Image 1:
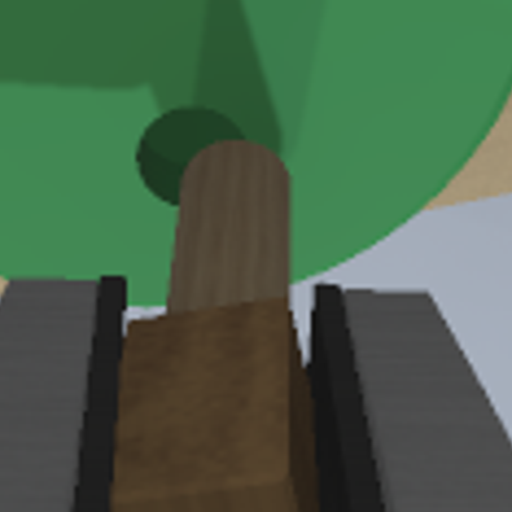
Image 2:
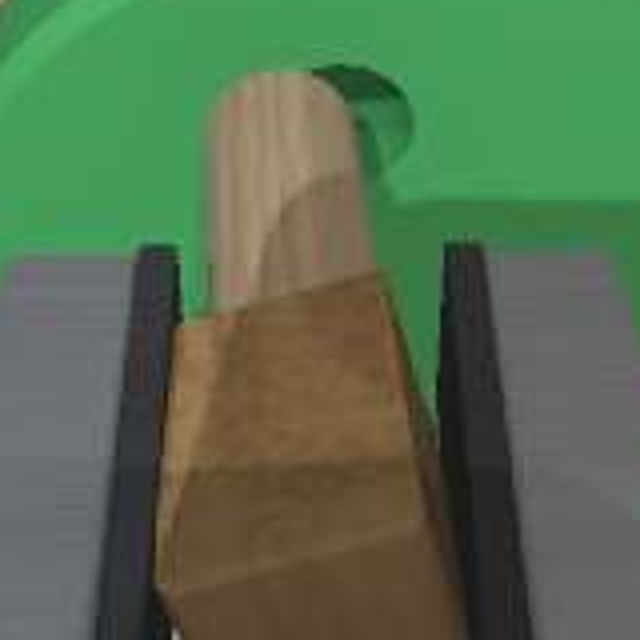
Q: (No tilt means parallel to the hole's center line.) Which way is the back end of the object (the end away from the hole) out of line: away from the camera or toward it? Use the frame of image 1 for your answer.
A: Away from the camera
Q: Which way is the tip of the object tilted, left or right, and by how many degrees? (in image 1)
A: Right, 3.7 degrees
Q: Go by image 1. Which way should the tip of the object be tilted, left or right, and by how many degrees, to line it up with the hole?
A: Left, 3.7 degrees
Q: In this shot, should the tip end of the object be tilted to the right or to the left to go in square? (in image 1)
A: It should be tilted to the left.
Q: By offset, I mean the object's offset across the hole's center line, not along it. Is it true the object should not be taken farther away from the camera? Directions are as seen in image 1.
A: Yes
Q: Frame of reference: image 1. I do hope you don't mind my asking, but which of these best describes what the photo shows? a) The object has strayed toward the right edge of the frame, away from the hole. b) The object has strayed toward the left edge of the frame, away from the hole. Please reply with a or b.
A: a
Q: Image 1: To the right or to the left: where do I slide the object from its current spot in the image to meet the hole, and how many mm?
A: To the left, 4.2 mm
